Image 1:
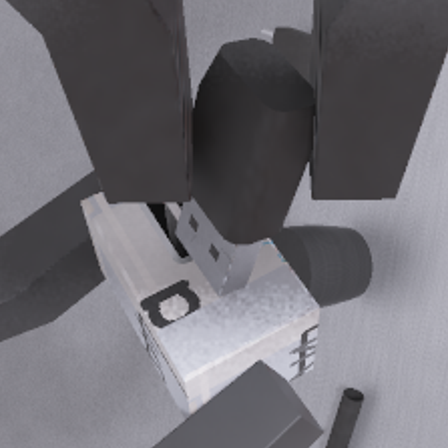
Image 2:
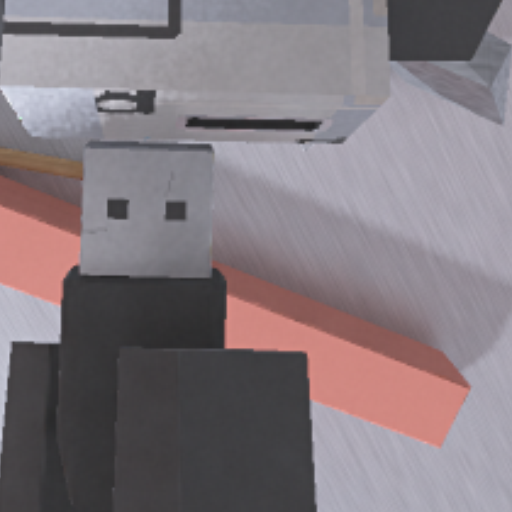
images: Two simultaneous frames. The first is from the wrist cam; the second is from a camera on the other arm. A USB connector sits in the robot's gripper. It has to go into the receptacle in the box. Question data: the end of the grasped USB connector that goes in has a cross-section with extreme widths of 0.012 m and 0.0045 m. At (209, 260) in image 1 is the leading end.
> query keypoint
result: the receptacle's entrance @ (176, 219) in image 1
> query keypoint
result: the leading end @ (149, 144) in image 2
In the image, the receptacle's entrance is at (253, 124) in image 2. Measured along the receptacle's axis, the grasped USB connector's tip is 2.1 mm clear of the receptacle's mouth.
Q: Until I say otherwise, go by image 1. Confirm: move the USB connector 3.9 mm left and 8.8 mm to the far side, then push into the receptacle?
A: Not yet. Tilt the USB connector's rear end 15.0 deg left and 6.0 deg to the near side, pivoting on its leading end. Then make that move, and guide it straight in.
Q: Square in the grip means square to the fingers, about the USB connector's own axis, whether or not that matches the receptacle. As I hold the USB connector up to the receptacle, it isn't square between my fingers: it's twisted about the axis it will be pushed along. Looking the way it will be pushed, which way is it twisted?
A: Counterclockwise
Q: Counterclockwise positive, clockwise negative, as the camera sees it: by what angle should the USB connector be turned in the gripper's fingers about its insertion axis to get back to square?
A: -32.8°
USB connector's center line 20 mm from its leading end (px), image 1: (242, 155)
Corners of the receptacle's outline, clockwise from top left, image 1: (141, 197), (172, 182), (213, 243), (181, 259)
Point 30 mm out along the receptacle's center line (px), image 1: (155, 72)
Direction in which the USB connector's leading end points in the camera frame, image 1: [-0.23, 0.70, 0.67]
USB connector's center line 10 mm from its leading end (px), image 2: (146, 251)
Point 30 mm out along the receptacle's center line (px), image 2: (253, 470)
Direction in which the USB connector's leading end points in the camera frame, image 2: [0.03, -1.00, 0.02]
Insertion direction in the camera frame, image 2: [0.02, -0.96, 0.29]
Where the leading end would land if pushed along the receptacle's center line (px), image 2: (150, 122)
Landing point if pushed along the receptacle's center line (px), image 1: (210, 268)
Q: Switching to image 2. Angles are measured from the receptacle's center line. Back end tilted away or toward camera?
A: away
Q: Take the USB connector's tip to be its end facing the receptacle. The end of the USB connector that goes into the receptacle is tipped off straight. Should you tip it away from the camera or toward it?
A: away
